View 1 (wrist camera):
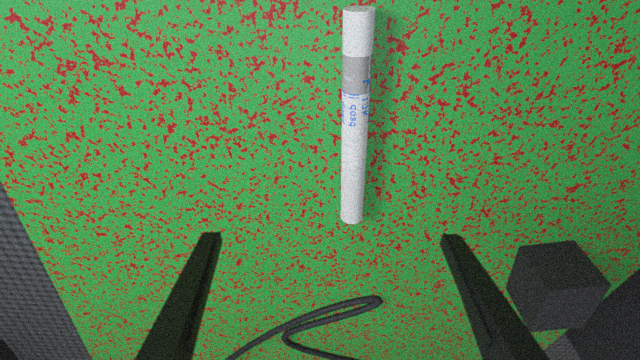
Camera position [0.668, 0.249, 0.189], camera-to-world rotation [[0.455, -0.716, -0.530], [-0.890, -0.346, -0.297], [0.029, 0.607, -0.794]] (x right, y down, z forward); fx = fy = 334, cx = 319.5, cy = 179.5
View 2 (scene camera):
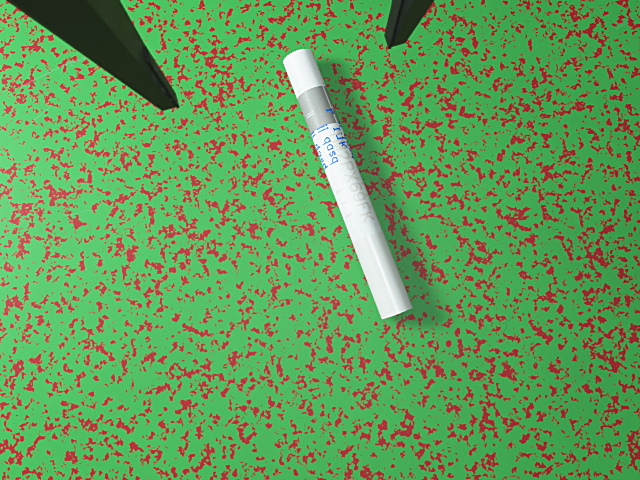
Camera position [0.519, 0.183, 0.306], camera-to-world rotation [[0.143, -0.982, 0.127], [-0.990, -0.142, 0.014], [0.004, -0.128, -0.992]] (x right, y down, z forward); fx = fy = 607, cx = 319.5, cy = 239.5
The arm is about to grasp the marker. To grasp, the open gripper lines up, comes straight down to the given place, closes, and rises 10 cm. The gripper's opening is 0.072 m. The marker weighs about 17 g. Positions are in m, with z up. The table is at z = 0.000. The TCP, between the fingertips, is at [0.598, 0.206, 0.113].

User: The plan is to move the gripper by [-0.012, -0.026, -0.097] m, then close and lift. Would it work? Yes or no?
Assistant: No

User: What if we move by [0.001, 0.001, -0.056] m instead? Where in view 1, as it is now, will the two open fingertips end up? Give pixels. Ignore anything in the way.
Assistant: [245, 142] and [402, 146]

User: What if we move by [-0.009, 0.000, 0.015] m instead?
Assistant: [202, 292] and [437, 292]

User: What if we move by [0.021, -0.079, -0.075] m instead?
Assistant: [406, 153] and [535, 155]

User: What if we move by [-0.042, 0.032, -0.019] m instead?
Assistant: [122, 244] and [300, 245]

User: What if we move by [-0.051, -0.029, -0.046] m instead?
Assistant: [263, 248] and [395, 248]

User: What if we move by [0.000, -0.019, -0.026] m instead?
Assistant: [280, 202] and [456, 205]

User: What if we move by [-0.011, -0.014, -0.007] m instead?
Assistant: [252, 252] and [443, 253]
